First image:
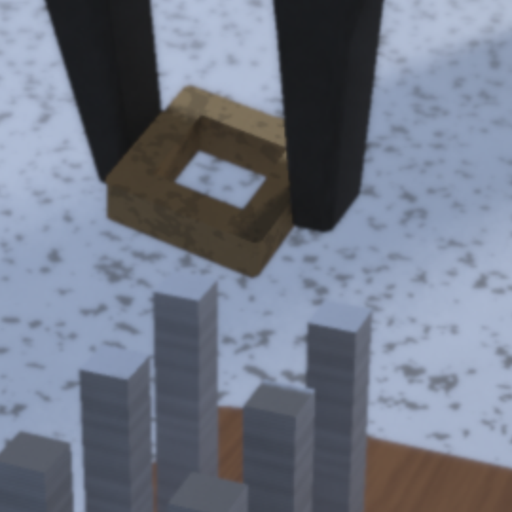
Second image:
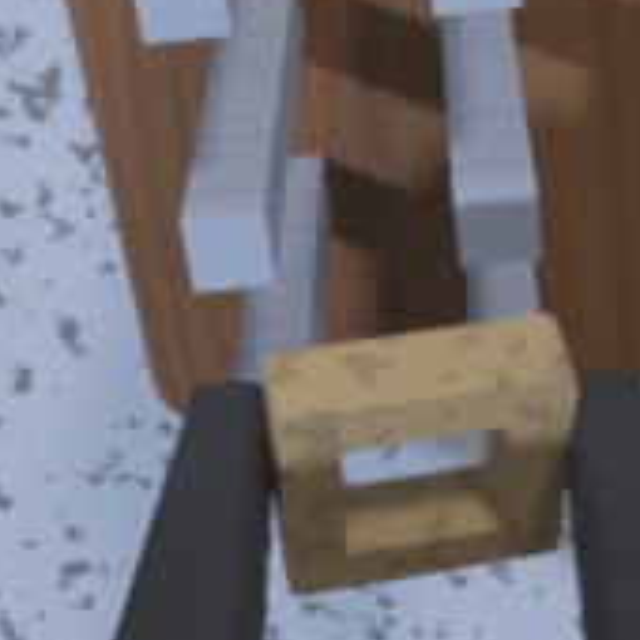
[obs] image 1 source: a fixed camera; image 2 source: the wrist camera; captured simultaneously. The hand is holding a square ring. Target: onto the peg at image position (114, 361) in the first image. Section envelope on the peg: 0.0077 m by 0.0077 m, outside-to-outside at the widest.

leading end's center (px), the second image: (410, 425)
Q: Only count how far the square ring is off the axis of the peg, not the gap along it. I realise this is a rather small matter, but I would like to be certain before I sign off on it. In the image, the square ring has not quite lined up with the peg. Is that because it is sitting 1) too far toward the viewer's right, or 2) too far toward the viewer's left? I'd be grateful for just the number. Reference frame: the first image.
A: 1
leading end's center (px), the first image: (219, 197)
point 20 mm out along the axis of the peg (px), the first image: (110, 237)
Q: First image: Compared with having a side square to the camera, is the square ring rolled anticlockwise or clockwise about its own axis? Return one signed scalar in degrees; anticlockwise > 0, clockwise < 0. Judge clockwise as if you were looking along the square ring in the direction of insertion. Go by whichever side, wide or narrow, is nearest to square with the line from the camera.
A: -26
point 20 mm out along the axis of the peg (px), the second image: (210, 370)
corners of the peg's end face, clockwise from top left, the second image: (180, 221), (263, 213), (275, 284), (194, 292)
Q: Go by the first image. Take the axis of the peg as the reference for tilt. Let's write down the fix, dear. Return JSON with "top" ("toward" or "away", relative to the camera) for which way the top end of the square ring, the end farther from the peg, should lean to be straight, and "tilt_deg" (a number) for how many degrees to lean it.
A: {"top": "away", "tilt_deg": 19}
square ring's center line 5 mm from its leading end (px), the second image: (423, 474)
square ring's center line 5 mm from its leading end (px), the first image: (220, 170)
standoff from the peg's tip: 29.6 mm
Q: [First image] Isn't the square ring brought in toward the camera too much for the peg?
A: Yes
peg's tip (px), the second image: (228, 253)
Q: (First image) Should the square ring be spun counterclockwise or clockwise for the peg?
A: Counterclockwise
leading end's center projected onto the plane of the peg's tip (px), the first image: (219, 388)
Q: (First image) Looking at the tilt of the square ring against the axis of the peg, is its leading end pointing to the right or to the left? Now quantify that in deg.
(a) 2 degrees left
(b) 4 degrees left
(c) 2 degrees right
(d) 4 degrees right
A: a
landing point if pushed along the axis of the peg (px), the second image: (406, 244)
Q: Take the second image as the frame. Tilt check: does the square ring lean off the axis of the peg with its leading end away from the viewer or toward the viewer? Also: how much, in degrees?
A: toward, 15 degrees
